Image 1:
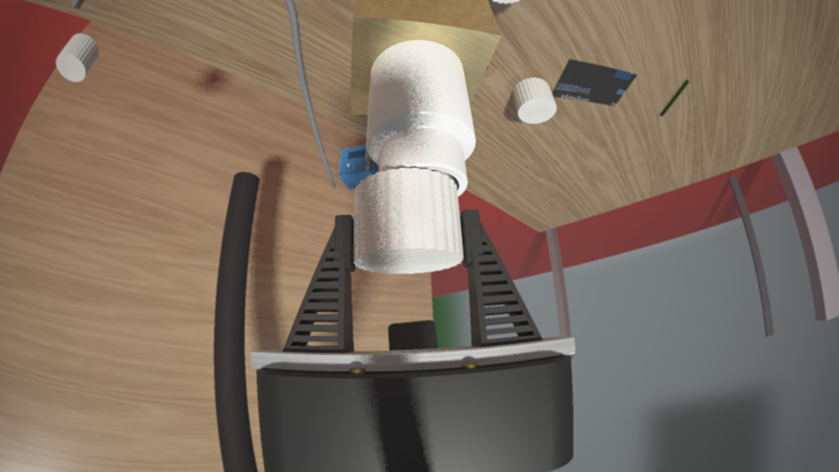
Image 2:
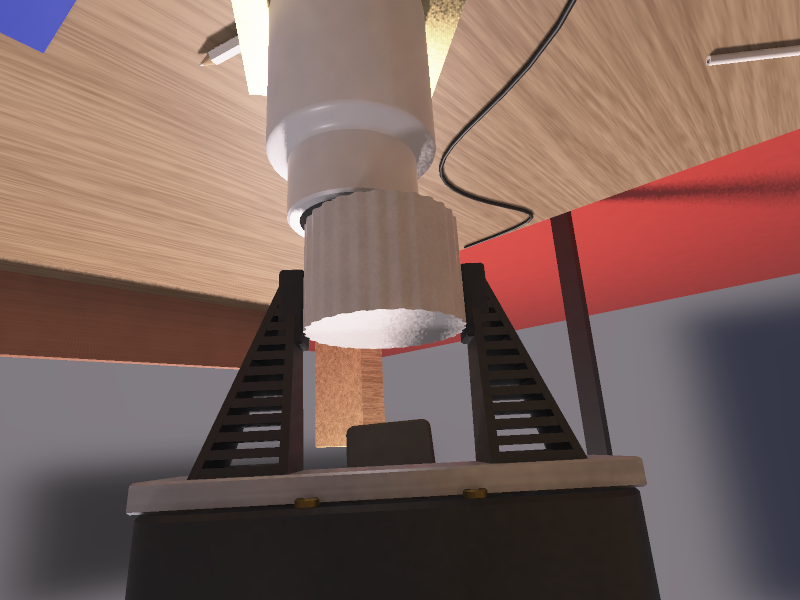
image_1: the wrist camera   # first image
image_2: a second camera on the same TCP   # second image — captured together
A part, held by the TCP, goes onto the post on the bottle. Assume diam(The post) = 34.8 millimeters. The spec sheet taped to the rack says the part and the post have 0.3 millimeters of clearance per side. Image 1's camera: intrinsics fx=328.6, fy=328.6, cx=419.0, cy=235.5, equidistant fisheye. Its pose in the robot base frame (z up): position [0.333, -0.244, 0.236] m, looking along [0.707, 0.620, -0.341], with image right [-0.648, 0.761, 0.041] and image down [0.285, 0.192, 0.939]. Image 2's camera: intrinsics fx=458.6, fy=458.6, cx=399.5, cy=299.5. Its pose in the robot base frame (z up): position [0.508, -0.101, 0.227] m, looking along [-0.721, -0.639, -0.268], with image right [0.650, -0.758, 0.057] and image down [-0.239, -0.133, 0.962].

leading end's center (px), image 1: (405, 192)
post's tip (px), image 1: (423, 188)
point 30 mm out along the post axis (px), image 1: (427, 262)
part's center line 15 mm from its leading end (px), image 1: (407, 229)
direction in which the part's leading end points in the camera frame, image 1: [-0.05, -0.95, 0.30]
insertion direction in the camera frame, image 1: [-0.04, -0.94, 0.34]
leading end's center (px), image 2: (381, 229)
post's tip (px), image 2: (354, 223)
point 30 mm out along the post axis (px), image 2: (358, 334)
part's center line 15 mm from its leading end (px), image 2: (383, 282)
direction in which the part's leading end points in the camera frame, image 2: [-0.05, -0.95, 0.30]
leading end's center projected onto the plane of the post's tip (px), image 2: (380, 222)
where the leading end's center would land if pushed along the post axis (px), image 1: (405, 188)

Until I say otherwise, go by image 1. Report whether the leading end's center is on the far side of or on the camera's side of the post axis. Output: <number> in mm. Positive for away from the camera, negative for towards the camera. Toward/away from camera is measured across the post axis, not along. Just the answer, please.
0

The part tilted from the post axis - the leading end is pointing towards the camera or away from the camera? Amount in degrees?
2° towards

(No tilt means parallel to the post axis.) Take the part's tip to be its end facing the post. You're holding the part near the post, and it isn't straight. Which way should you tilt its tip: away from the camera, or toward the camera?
away
